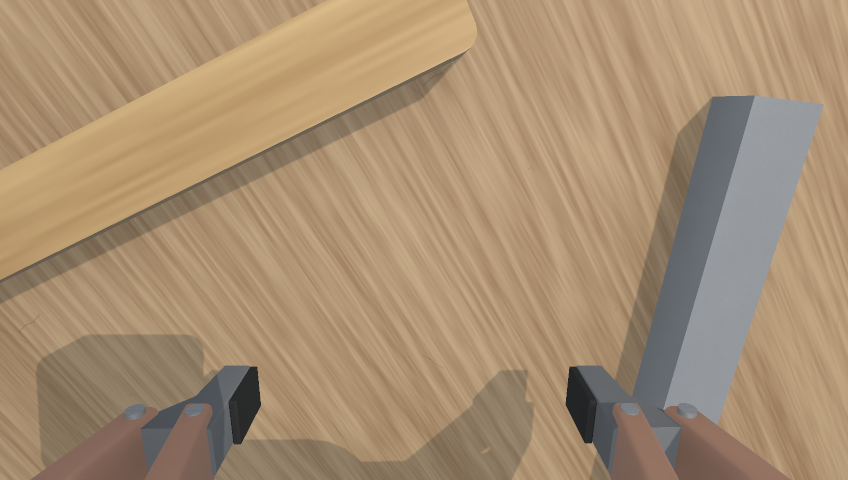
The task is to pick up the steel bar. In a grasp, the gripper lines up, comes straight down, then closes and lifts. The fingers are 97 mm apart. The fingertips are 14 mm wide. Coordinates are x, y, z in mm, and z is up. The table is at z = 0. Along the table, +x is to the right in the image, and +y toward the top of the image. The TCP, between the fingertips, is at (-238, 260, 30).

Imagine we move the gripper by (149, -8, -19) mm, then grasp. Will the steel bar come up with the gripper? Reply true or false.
false
